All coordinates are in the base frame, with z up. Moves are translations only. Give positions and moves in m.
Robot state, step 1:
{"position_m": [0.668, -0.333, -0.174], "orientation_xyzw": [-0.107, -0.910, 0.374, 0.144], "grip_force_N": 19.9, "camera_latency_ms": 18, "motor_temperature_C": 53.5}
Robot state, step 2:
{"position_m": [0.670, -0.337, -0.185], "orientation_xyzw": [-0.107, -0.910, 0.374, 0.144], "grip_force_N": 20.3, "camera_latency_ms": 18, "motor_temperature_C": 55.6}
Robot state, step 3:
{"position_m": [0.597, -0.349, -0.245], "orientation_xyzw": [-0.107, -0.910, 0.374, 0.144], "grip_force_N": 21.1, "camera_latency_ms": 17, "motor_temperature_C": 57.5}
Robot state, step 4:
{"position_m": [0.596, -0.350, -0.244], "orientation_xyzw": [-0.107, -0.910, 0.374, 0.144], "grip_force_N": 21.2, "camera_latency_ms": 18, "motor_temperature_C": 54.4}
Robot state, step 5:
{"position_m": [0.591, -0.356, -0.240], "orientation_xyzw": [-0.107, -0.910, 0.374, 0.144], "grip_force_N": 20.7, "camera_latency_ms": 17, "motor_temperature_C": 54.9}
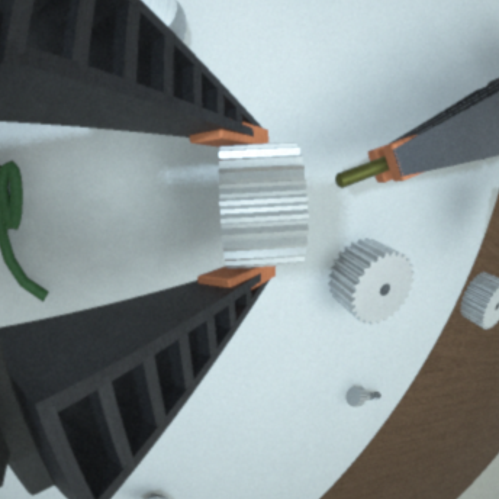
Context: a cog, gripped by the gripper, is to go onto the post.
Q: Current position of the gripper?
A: [0.591, -0.356, -0.240]
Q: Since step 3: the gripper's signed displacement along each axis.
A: [-0.006, -0.007, 0.005]
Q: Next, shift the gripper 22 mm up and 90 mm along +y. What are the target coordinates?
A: [0.591, -0.266, -0.218]
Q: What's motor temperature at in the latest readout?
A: 54.9 C
